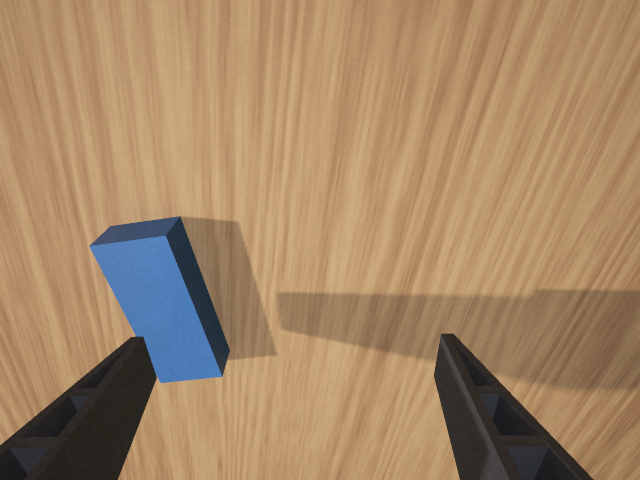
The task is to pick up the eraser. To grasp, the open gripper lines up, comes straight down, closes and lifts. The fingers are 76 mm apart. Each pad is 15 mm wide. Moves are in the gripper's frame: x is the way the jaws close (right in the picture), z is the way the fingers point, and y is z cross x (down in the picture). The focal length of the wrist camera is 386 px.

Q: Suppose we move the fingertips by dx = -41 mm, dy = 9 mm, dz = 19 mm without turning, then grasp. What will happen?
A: It's held firmly, and lifts cleanly.

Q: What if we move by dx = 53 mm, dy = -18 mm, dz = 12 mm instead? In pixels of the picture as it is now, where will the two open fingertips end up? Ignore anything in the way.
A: (347, 273) and (634, 269)

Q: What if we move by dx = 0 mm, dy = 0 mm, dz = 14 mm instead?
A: (168, 322) and (425, 319)

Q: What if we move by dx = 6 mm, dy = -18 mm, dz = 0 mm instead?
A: (157, 305) and (471, 301)

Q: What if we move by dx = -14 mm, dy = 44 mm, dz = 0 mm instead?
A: (139, 457) and (374, 456)

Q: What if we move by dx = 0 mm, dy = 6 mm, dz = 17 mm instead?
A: (176, 329) and (420, 326)

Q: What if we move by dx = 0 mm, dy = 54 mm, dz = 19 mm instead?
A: (204, 421) and (406, 420)
